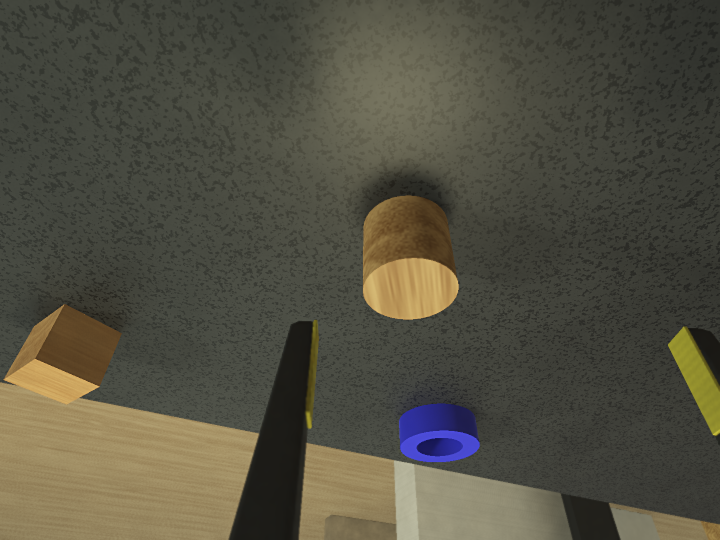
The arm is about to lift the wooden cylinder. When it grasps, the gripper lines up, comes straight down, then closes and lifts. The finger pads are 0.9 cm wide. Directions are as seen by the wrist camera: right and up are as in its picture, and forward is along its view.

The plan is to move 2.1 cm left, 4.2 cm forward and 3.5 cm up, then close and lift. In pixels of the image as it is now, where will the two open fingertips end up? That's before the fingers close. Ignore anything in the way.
(271, 221) and (544, 226)

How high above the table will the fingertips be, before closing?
2.1 cm

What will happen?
A finger catches its edge, and pushes it aside.

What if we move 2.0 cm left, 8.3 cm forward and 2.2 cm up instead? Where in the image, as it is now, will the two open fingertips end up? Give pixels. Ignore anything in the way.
(290, 257) and (511, 262)

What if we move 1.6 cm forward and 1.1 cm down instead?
(322, 357) and (641, 362)

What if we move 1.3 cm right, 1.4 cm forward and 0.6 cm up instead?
(365, 303) and (689, 308)
